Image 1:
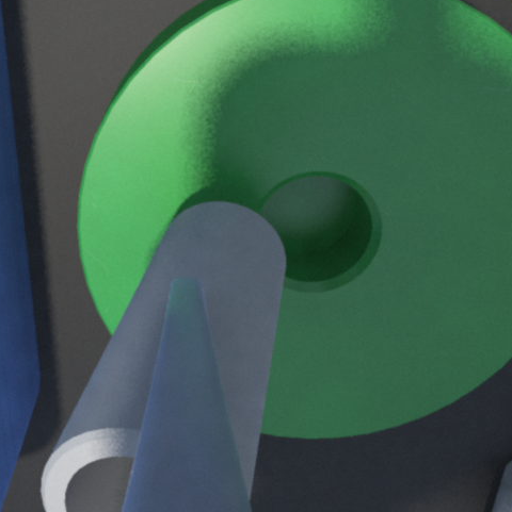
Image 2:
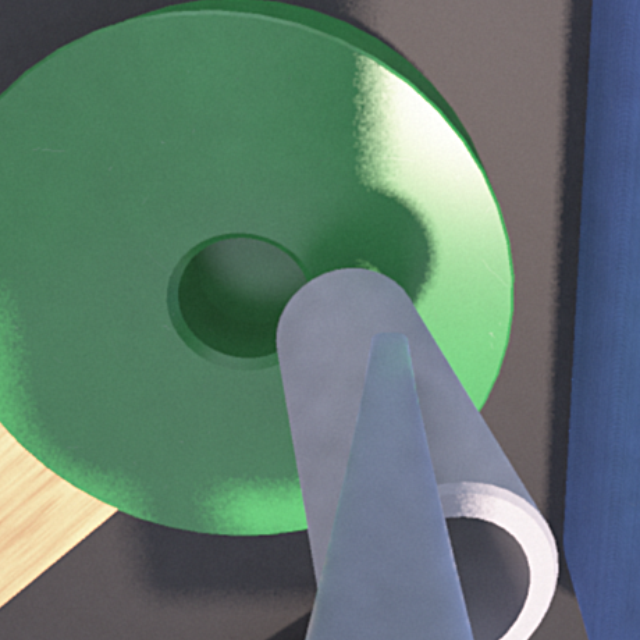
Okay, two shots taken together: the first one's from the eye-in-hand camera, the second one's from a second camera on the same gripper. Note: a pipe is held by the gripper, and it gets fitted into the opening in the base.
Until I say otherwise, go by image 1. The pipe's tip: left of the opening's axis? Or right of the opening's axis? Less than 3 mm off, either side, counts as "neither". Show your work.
Tip at (222,258), opening at (315,233)
Gap along the axis ≈ 13.2 mm
Pushed straight in, it lands at (219,232)
Its miss has a component of 91.9 px left
Scale that way ≈ 4.19 px/mm
Offset = 91.9 / 4.19 = 21.9 mm
Final answer: left
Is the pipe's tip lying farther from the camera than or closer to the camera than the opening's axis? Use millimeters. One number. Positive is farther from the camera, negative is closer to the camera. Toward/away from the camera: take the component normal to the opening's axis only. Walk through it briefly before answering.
Image 1: tip at (222,258), opening at (315,233)
Image 2: tip at (348,335), opening at (242,303)
Let g be the gap along the axis, d the offset away from image 1's camera, and s the offset to the right in image 1
s ≈ -21.9 mm
In image 1 it looks -2.3 mm out along the axis: 0.46 g + 0.88 d + 0.13 s = -2.3
In image 2 it looks -1.1 mm out along the axis: 0.48 g - 0.69 d + 0.54 s = -1.1
Solving: g = 13.3 mm, d = -6.3 mm
Final answer: -6.3
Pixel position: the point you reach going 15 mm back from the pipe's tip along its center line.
(210,295)
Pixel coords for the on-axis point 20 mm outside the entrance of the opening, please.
(332,274)
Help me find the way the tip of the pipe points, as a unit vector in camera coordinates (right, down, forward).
[0.21, -0.35, 0.91]
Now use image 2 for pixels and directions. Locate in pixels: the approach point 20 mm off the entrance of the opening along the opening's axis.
(223,352)
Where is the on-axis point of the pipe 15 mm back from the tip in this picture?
(362,372)
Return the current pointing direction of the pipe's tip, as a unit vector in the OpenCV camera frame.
[-0.21, -0.25, 0.95]
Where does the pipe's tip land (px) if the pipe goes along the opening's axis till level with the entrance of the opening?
(351,304)
